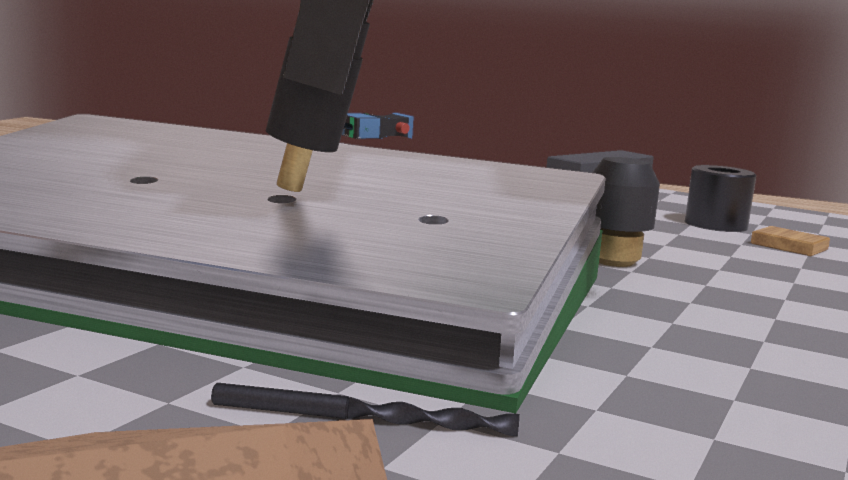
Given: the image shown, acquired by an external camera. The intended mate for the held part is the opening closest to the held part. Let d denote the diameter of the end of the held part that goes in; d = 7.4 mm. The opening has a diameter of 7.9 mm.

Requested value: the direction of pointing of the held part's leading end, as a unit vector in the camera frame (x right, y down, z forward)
[-0.29, 0.92, 0.27]
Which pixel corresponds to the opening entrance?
(281, 199)
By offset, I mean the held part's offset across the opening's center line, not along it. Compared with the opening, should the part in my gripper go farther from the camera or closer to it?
It should go closer to the camera.
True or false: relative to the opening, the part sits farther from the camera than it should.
True
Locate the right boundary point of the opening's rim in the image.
(296, 199)
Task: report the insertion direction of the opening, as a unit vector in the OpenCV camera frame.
[-0.04, 0.94, 0.34]
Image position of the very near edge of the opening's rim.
(281, 203)
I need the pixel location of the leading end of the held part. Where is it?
(288, 187)
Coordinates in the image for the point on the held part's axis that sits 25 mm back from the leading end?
(311, 101)
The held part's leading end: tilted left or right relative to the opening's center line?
left
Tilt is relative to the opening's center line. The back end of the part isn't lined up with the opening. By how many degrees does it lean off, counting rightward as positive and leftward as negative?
+15°
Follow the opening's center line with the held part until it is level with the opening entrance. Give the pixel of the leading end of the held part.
(289, 196)
